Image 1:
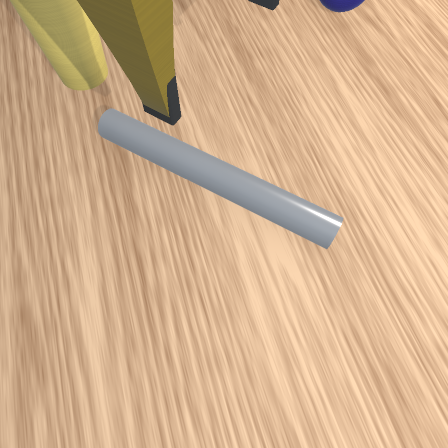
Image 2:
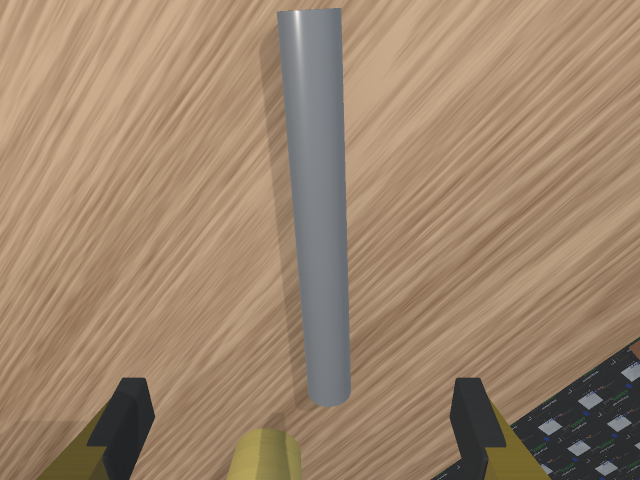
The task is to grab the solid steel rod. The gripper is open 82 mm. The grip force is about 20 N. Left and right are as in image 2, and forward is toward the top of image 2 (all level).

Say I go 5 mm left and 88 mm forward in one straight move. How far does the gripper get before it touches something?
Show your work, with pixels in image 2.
Path of the gripper's tip: (300, 397) to (263, 51)
Height above the table: 112 mm to 112 mm
Nothing is in the way.
Answer: All the way
